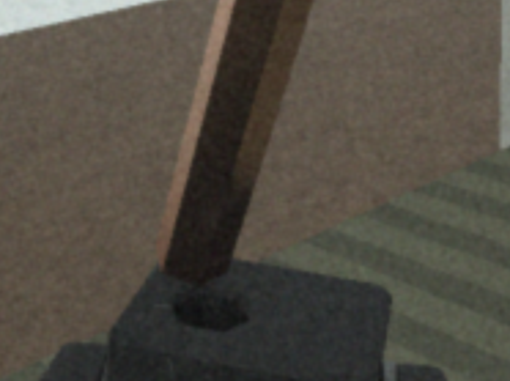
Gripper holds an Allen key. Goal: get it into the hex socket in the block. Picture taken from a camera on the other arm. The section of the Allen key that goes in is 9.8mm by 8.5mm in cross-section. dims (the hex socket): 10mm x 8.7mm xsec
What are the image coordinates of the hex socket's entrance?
(211, 307)

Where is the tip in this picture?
(190, 262)

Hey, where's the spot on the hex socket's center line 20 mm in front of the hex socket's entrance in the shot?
(224, 158)

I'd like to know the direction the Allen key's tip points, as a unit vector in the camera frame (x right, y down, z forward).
[-0.27, 0.79, 0.55]

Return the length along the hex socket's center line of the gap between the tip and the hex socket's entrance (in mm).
3 mm

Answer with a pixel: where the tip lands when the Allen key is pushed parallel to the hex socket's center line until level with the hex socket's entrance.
(188, 286)

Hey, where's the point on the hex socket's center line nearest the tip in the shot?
(213, 282)

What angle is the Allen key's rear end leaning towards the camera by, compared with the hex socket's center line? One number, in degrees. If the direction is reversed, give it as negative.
16

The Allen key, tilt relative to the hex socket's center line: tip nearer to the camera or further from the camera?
Further

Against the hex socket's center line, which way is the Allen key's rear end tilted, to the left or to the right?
Right

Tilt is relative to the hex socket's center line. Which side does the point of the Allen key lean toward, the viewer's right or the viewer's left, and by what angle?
The viewer's left, 9°

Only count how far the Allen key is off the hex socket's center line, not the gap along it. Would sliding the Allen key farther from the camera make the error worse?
Yes

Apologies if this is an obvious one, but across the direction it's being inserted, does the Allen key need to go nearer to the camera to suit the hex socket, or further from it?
nearer

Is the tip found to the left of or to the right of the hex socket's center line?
Left

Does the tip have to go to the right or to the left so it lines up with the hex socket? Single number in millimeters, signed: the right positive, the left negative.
3
